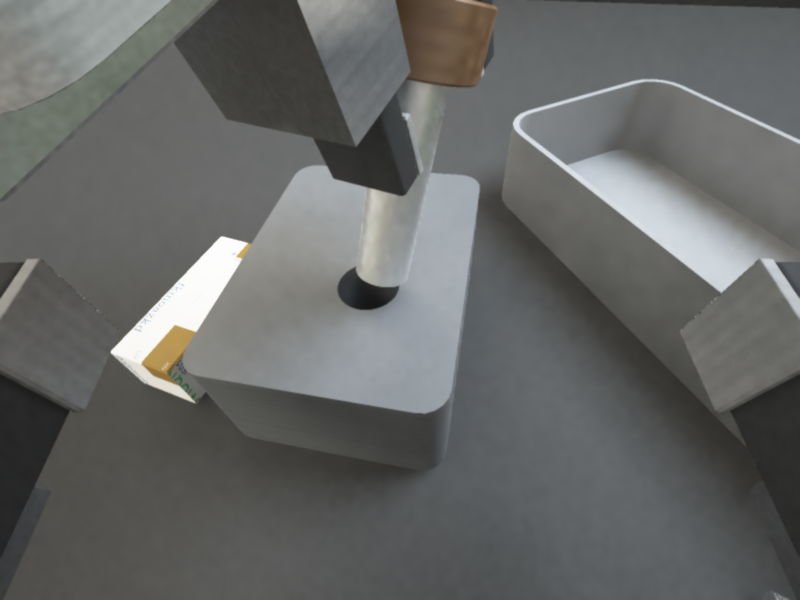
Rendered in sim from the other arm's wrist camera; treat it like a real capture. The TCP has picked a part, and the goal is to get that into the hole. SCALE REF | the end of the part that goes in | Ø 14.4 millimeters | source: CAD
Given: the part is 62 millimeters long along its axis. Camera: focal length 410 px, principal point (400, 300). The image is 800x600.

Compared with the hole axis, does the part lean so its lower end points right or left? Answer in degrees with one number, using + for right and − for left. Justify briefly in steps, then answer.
Lower end at (382, 271)
50 mm back along its center line: (417, 67)
If it were straight, that would be at (357, 82)
The difference has a component of 66.1 px right
At about 5.16 px/mm, that's 66.1 / 5.16 = 12.8 mm
Its rear end leans asin(12.8 / 50) = 15° that way, so its lower end points left
=> -15
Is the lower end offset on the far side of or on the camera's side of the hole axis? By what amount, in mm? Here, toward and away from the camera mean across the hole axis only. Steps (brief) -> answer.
Lower end at (382, 271), hole at (368, 285)
Gap along the axis ≈ 7.6 mm
Pushed straight in, it lands at (384, 290)
Its miss has a component of 6.7 px towards the camera
Scale that way ≈ 2.55 px/mm
Offset = 6.7 / 2.55 = 2.6 mm
=> 2.6 mm to the camera's side
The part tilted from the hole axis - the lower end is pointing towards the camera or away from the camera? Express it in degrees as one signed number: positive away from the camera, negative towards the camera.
-12
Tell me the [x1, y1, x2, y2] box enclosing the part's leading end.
[356, 258, 407, 287]
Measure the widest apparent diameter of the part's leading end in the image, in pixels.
52
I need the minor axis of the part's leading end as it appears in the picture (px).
28
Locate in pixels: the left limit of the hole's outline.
(337, 290)
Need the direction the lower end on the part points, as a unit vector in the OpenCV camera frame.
[-0.17, 0.79, 0.59]
